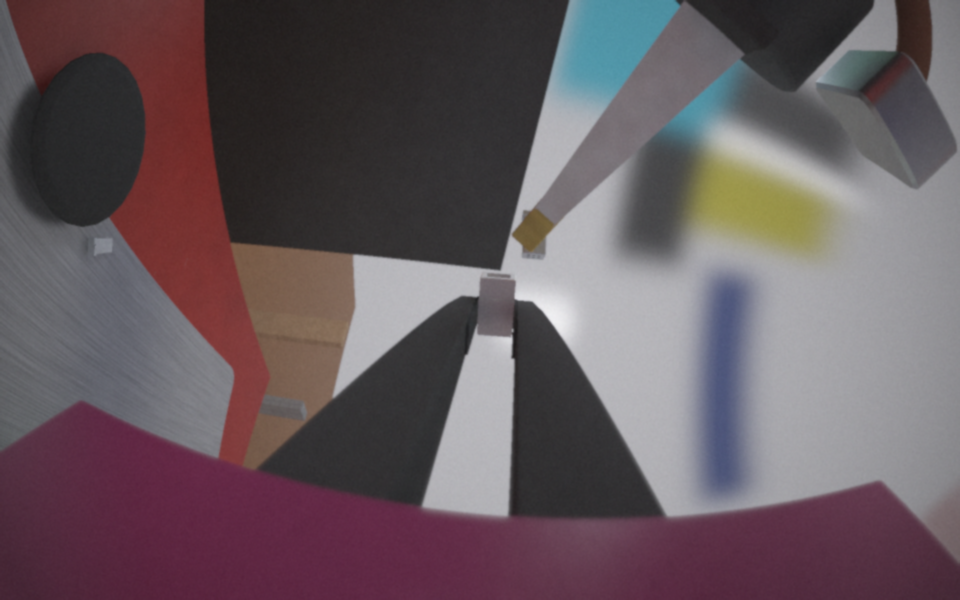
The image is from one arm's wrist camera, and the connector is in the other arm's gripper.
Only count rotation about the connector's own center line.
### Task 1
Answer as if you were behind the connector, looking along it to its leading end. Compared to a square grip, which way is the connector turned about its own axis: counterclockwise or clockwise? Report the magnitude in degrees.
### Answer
Counterclockwise, 31.9°
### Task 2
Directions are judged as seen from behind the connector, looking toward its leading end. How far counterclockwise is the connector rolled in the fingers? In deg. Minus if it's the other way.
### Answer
31.9
